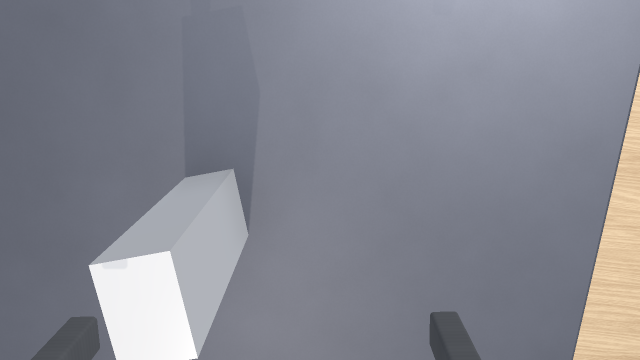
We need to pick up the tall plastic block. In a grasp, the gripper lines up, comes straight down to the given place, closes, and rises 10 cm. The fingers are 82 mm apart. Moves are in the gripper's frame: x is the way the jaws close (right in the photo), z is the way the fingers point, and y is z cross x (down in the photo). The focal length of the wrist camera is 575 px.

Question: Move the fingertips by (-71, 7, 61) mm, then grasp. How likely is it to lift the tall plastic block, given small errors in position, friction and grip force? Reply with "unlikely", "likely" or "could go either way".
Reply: unlikely

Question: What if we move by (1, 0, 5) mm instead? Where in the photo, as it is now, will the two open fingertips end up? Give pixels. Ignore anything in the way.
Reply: (111, 323) and (430, 319)

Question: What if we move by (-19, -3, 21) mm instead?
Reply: (58, 290) and (348, 286)

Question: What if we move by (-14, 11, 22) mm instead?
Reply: (85, 331) and (367, 327)

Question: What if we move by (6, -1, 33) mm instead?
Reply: (161, 277) and (430, 273)

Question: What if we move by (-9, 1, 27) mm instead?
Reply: (103, 292) and (380, 288)

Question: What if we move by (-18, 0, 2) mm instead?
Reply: (31, 329) and (355, 325)
